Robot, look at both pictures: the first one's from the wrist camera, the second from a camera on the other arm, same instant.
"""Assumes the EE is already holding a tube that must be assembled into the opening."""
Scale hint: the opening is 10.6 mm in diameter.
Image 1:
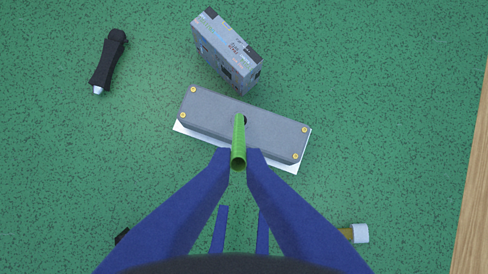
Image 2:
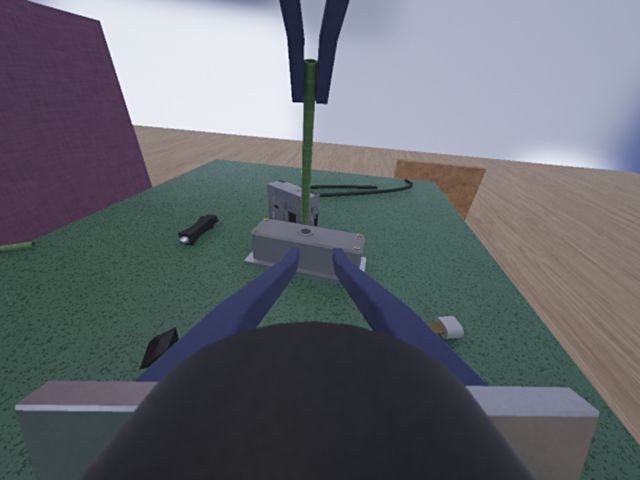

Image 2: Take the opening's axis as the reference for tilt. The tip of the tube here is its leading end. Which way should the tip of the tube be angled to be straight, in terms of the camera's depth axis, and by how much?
Toward the camera, 21°
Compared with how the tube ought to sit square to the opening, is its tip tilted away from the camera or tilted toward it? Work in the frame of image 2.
Away from the camera
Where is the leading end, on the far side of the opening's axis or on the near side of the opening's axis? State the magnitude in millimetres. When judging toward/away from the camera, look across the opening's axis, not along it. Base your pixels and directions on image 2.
0.2 mm to the near side
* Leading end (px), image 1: [239, 117]
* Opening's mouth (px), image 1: [240, 120]
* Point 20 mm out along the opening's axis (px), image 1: [241, 115]
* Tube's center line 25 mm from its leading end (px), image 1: [239, 122]
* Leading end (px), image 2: [304, 220]
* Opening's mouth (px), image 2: [305, 231]
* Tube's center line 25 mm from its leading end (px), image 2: [305, 201]
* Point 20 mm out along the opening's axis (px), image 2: [306, 213]
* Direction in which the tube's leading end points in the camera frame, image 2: [-0.08, 0.61, 0.79]
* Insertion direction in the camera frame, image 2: [-0.06, 0.85, 0.53]
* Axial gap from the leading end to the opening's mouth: 11.8 mm
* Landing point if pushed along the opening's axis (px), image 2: [304, 231]
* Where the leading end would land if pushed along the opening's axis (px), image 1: [238, 120]
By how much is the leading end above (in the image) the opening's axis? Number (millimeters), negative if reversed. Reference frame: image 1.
-0.1
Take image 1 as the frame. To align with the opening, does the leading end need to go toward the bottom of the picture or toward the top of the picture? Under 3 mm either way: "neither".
neither
